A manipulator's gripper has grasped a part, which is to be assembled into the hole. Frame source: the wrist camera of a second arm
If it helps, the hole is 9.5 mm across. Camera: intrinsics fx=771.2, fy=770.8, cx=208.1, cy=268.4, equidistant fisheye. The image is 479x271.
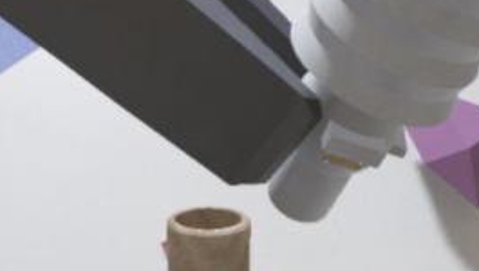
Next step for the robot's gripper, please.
Swing the part's tail end 19° to the left and 28° away from the viewer, pivoting on its tip. Move the part 12.2 mm to the left and 2.3 mm away from the viewer. Then slide it straight in.
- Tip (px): (297, 198)
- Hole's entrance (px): (208, 218)
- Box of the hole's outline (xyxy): [174, 208, 242, 229]
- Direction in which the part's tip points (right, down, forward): [-0.30, 0.59, 0.75]
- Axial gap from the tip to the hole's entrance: 4.0 mm
